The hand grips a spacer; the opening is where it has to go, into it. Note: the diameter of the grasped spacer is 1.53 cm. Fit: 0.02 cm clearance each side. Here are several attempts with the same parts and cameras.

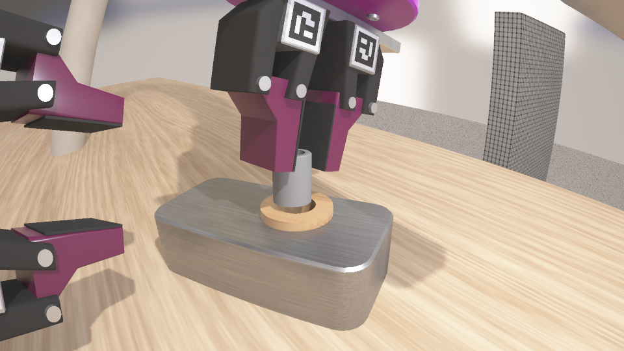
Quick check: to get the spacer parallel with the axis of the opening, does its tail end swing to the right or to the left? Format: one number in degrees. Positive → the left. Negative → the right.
2
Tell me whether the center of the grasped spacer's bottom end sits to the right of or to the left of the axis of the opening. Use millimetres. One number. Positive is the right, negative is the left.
-2
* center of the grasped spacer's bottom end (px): (292, 200)

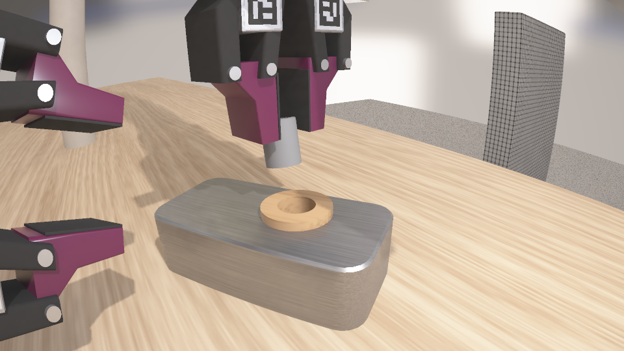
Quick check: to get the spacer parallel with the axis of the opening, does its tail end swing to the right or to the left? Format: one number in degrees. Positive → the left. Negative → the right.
-6
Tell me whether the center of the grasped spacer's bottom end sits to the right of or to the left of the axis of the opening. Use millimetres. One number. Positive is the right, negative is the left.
-4
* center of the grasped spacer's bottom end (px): (283, 164)

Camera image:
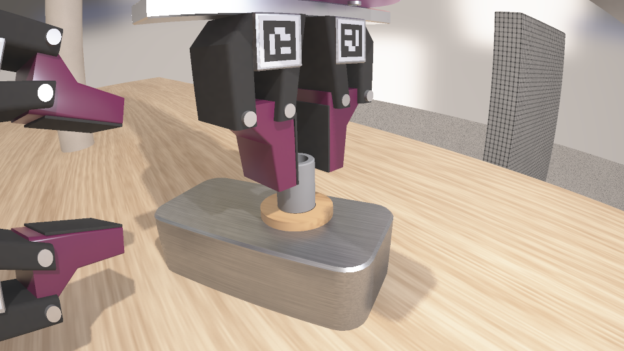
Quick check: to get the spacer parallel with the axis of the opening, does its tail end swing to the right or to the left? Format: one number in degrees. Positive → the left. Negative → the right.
0
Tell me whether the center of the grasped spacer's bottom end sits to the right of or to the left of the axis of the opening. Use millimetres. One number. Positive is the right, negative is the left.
0
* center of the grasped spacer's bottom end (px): (296, 204)

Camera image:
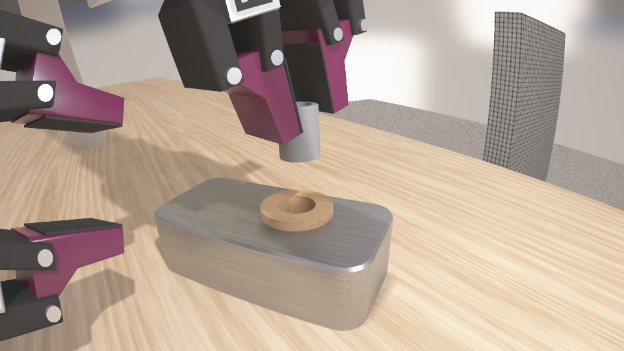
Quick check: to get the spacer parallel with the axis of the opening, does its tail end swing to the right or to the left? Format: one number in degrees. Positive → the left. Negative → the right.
-1
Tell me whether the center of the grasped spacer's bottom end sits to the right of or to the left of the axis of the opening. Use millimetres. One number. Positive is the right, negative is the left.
2
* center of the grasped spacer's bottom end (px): (300, 156)

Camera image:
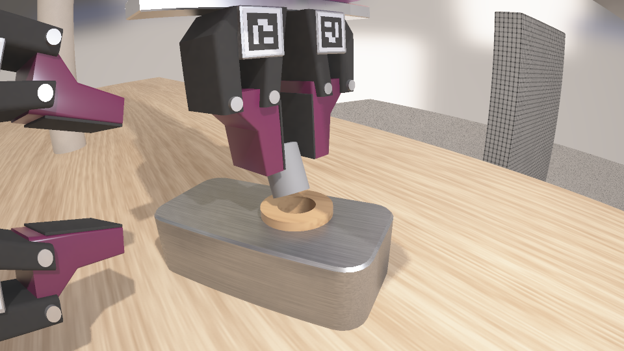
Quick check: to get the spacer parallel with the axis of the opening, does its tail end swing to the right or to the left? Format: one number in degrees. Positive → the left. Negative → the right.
-13
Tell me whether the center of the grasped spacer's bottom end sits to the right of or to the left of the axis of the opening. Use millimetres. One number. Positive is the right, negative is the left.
-2
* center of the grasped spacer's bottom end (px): (291, 193)

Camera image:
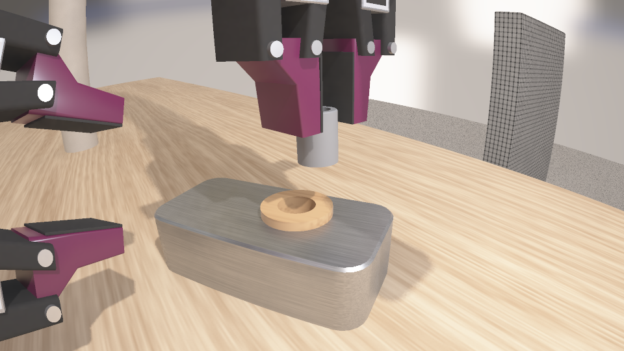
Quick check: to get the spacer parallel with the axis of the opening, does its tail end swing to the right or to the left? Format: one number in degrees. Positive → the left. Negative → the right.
-1
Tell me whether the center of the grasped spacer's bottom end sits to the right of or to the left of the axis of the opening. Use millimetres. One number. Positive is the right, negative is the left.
9
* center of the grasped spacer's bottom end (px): (318, 160)
